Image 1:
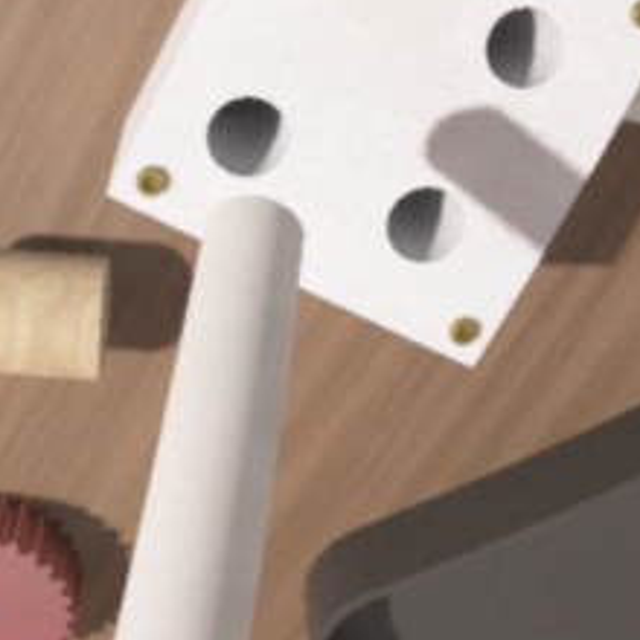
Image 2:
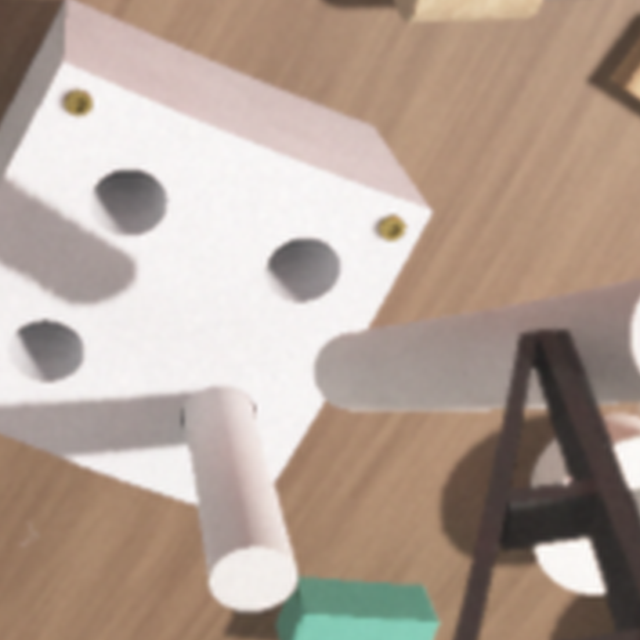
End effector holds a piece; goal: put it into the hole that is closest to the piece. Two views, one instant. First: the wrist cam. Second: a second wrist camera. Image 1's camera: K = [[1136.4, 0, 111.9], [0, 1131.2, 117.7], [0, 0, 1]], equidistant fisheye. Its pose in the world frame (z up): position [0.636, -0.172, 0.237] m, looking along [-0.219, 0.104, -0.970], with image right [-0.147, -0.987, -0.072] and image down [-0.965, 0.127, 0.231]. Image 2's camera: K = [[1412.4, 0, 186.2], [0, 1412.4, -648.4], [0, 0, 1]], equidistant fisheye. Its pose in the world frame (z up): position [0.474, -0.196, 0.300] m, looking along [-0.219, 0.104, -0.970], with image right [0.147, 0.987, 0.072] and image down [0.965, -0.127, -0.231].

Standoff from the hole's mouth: 43.7 mm

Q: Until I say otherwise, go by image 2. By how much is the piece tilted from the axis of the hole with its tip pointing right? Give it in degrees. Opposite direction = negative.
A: -17

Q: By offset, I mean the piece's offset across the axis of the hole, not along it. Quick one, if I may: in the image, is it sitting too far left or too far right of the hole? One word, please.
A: right
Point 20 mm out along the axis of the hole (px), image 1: (253, 170)
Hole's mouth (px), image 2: (303, 270)
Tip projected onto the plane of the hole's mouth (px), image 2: (307, 265)
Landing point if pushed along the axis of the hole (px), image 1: (243, 142)
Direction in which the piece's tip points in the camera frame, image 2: [-0.20, 0.65, 0.73]
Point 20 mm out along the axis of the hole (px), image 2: (321, 314)
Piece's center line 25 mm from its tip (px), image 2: (407, 366)
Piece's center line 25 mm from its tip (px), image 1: (230, 383)
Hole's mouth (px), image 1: (247, 137)
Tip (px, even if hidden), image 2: (351, 370)
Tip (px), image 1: (256, 227)

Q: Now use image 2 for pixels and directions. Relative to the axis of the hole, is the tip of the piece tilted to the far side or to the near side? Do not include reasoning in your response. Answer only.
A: Far side

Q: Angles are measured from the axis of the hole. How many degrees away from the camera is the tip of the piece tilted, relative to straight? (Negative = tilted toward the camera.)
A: 24°
